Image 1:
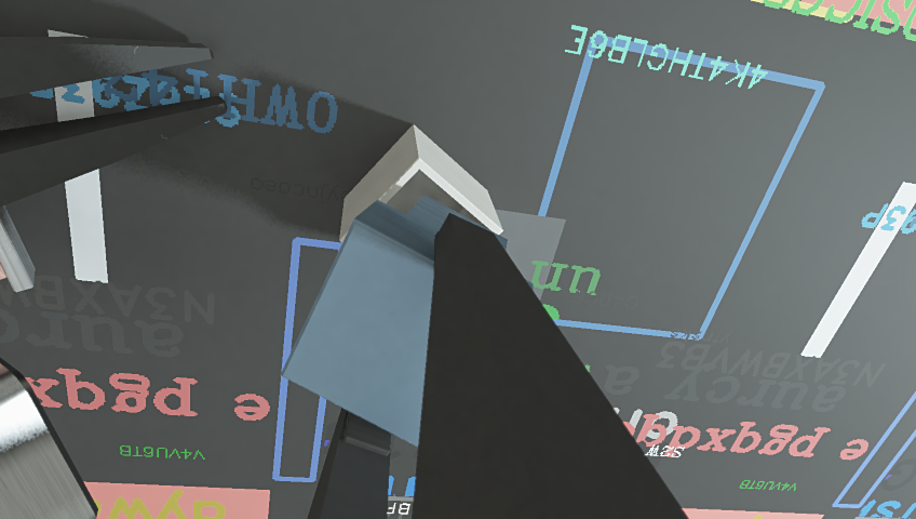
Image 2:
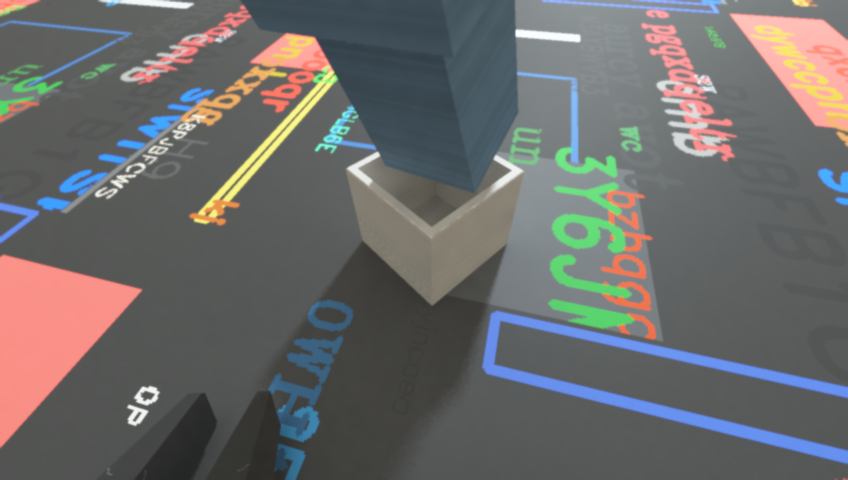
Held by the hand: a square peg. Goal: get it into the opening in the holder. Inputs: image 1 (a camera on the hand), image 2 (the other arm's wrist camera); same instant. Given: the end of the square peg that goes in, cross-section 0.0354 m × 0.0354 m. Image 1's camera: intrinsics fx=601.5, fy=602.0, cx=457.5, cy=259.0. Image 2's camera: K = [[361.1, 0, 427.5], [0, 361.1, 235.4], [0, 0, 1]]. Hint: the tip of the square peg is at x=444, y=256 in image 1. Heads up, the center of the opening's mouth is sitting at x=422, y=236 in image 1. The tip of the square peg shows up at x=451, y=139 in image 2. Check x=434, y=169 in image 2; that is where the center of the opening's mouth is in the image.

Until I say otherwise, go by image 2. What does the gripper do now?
Tilt the square peg's tail end 12° right and 14° farther from the camera, pivoting on its tip. Twist it 17° clockwise, as seen from its tail end. Shift the square peg 6 mm left and 8 mm closer to the camera. Then guide it straight in.
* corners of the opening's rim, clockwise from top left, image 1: x=419, y=168, x=492, y=231, x=424, y=295, x=350, y=240
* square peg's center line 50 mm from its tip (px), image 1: x=420, y=304
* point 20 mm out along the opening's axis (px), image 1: x=425, y=261
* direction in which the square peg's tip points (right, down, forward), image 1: [0.12, -0.30, 0.95]
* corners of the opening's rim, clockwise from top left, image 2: x=357, y=168, x=436, y=125, x=512, y=170, x=431, y=227
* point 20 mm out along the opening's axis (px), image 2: x=434, y=118
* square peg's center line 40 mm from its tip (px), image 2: x=422, y=34
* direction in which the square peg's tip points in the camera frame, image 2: [0.24, 0.45, 0.86]
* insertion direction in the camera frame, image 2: [0.01, 0.65, 0.76]
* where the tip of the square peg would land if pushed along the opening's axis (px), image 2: x=450, y=155
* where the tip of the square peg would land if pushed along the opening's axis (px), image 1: x=442, y=247
